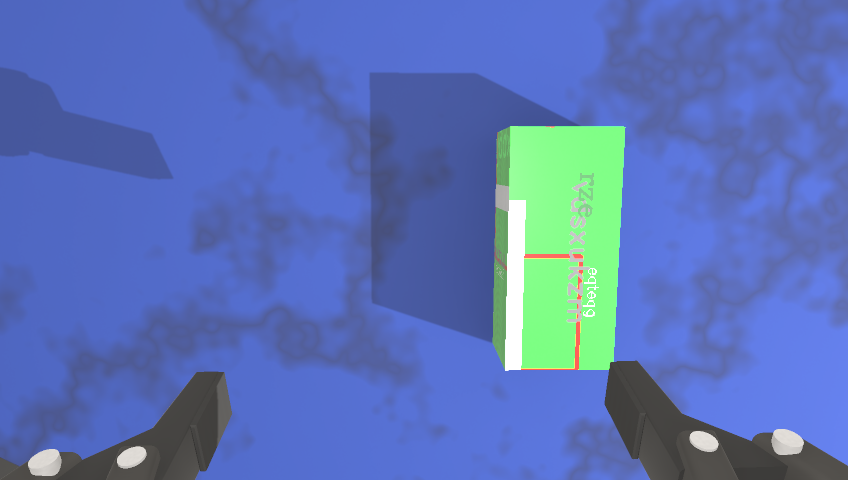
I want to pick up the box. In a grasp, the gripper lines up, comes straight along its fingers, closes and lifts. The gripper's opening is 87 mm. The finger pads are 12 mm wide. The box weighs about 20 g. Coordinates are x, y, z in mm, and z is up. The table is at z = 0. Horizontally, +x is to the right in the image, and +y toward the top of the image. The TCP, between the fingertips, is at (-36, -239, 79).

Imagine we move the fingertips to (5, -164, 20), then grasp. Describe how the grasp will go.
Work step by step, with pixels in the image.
Open fingertips: (410, 93) and (679, 88)
Their height above the table: 20 mm
Way in: clear.
Between the pads: nothing. They close 3 mm to the side of it.
Answer: The fingers miss it, and close on air.
